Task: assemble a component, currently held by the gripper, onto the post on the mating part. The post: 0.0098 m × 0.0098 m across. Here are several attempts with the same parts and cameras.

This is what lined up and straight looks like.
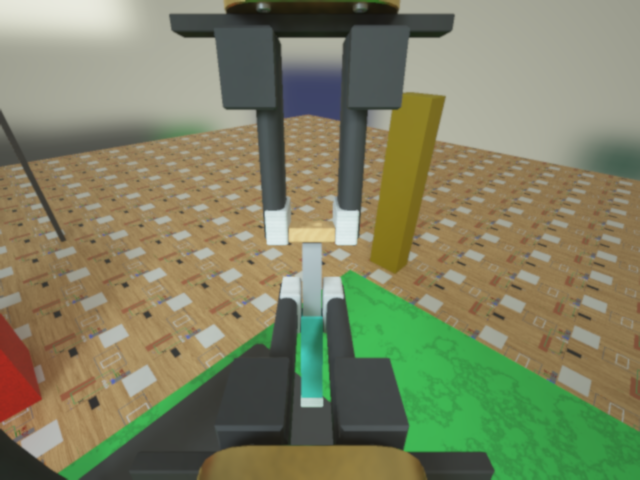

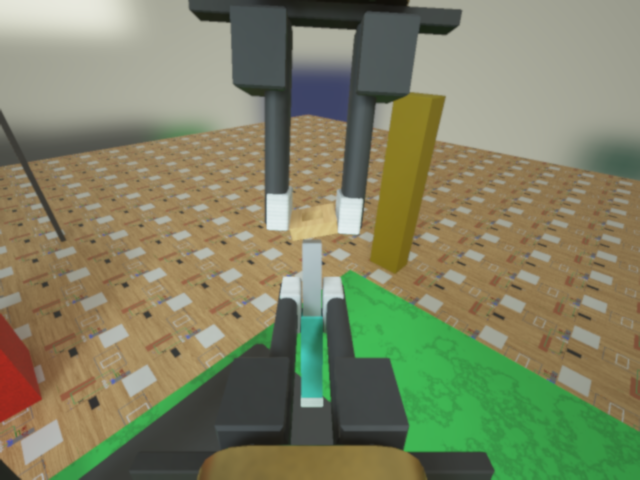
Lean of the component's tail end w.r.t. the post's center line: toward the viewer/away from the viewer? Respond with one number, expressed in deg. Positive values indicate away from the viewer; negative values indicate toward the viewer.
-16

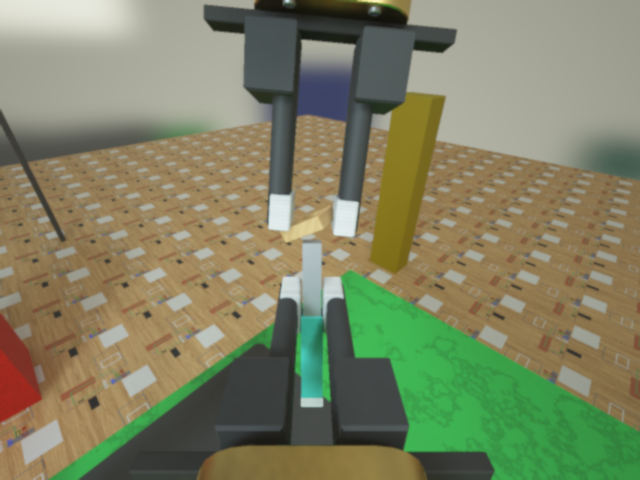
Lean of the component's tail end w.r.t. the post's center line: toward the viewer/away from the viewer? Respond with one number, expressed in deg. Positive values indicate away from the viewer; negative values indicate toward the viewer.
1

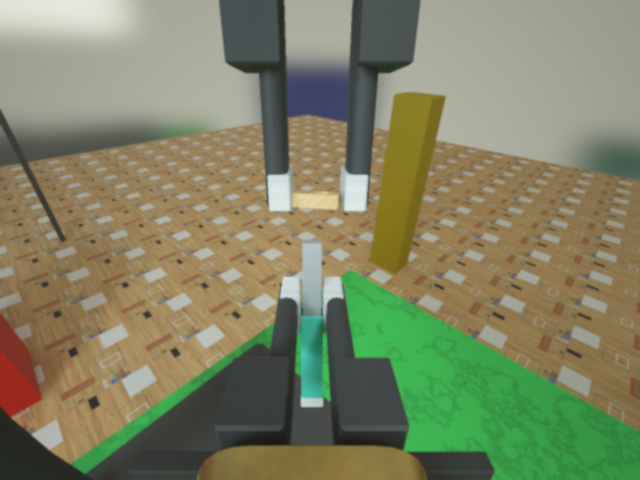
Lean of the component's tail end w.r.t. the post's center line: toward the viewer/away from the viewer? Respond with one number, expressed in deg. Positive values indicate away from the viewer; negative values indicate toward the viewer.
-1

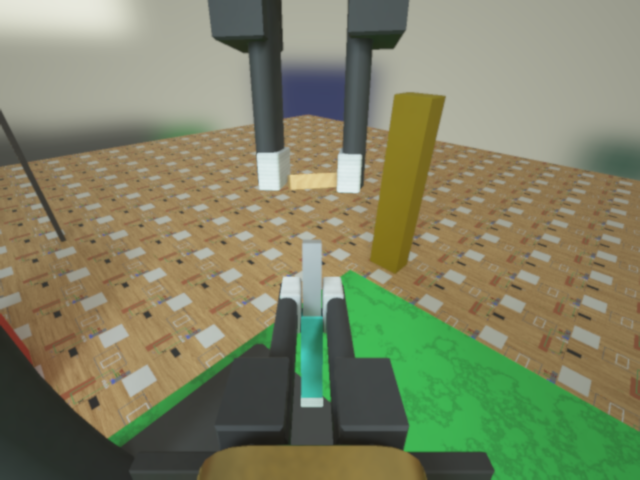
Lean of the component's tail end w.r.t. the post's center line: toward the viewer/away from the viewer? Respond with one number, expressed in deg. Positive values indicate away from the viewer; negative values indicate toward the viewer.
0

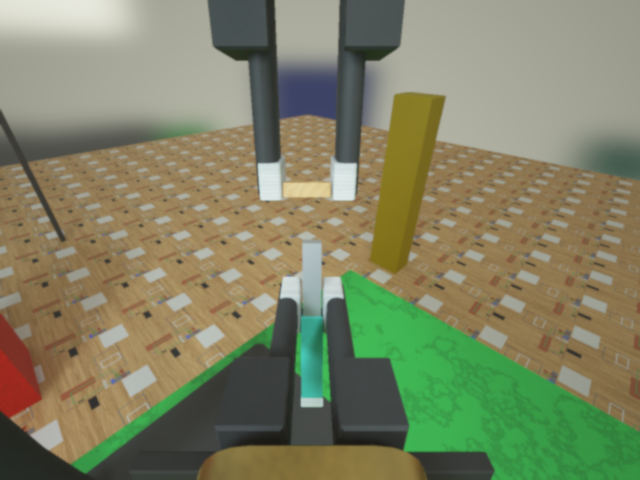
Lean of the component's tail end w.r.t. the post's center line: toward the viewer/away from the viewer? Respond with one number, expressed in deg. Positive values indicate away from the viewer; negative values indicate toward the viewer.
0

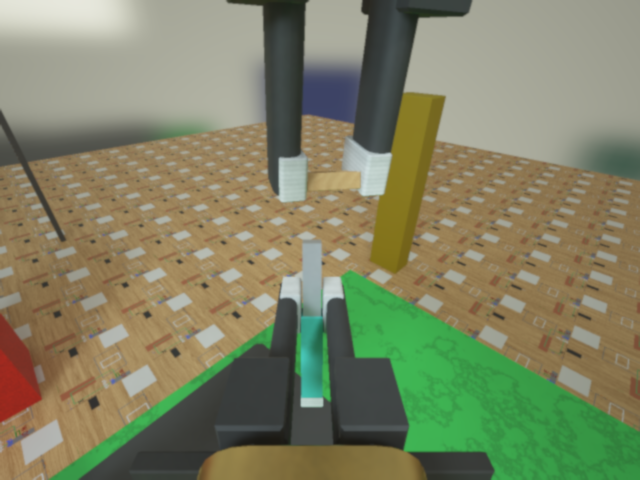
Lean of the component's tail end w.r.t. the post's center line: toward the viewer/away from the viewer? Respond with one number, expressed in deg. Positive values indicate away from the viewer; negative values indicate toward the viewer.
-2
